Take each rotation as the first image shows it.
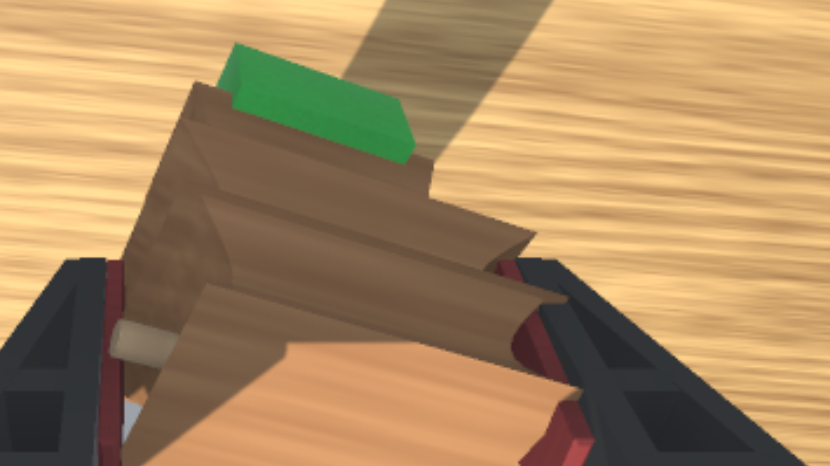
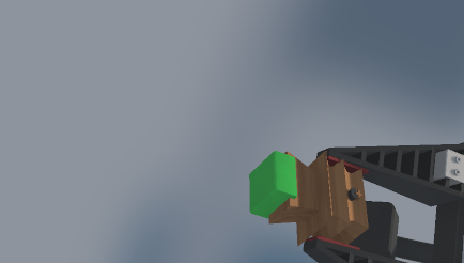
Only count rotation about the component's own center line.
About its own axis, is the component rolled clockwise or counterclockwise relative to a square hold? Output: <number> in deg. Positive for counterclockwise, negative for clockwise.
-20
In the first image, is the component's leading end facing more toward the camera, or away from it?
away
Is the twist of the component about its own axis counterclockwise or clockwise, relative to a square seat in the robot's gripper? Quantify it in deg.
20° clockwise
